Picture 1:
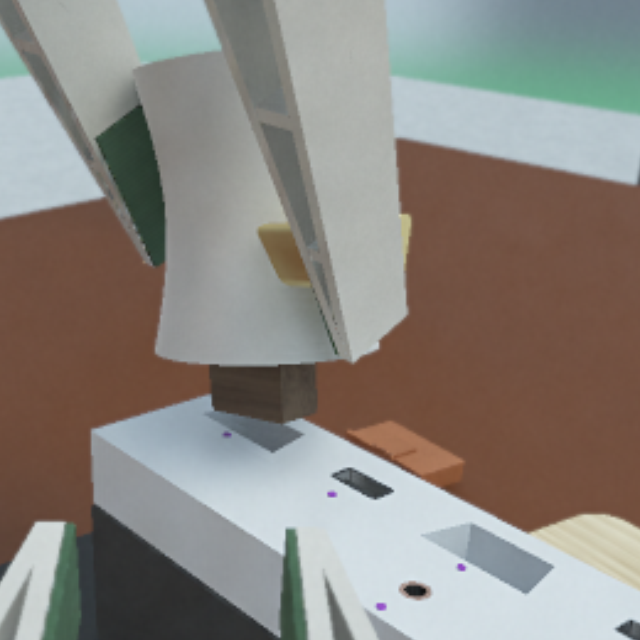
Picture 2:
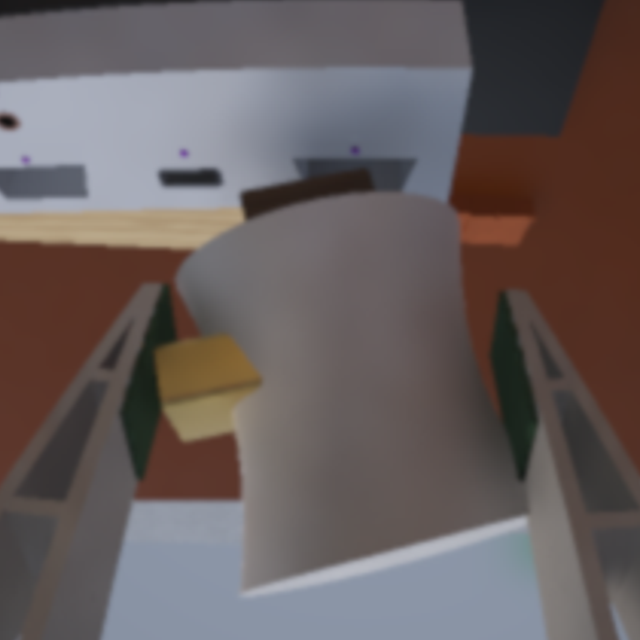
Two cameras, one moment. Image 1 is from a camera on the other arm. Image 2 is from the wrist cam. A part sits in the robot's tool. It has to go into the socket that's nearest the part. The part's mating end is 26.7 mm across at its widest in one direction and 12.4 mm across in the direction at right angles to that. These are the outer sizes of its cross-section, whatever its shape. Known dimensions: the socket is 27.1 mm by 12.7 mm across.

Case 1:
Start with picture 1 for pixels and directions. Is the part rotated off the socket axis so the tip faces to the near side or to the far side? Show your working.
If it were straight, the part would be seen about 65° from end-on
It's seen about 79° from end-on
Its tail end leans 79 - 65 = 14° to the far side, so its tip points to the near side
Final answer: Near side
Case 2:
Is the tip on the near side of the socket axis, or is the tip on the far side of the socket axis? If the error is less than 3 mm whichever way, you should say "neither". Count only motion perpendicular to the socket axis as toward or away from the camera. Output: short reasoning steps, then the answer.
Picture 1: tip at (267, 412), socket at (256, 425)
Picture 2: tip at (303, 194), socket at (355, 175)
Let g be the gap along the axis, d the offset away from picture 1's camera, and s the offset to the right in picture 1
s ≈ 2.5 mm
In picture 1 it looks 3.1 mm out along the axis: 0.9 g + 0.43 d = 3.1
In picture 2 it looks -10.7 mm across the axis (right is positive): 0.74 d - 0.68 s = -10.7
Solving: g = 9.3 mm, d = -12.2 mm
Final answer: Near side
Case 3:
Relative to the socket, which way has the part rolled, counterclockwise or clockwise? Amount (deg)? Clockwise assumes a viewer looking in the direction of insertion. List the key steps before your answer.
Across its tip, its midline runs from (247, 417) to (287, 408)
Matched to the socket, that would run from (247, 417) to (286, 408)
So it's rolled about 2° clockwise
Final answer: 2° clockwise
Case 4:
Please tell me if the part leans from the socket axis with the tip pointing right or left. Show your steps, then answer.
Tip at (267, 412)
50 mm back along its center line: (254, 186)
If it were straight, that would be at (277, 192)
The difference has a component of 23.0 px left
At about 4.72 px/mm, that's 23.0 / 4.72 = 4.9 mm
Its tail end leans asin(4.9 / 50) = 6° that way, so its tip points right
Final answer: Right
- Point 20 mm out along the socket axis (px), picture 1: (259, 348)
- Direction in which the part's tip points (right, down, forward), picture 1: [0.07, 0.96, 0.29]
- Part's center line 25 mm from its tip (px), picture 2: (332, 302)
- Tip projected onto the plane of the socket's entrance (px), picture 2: (304, 159)
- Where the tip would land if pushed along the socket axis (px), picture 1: (265, 448)
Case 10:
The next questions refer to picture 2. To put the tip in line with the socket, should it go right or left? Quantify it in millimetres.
10.9 mm right
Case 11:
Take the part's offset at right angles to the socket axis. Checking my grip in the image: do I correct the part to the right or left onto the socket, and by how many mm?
Right, 10.9 mm
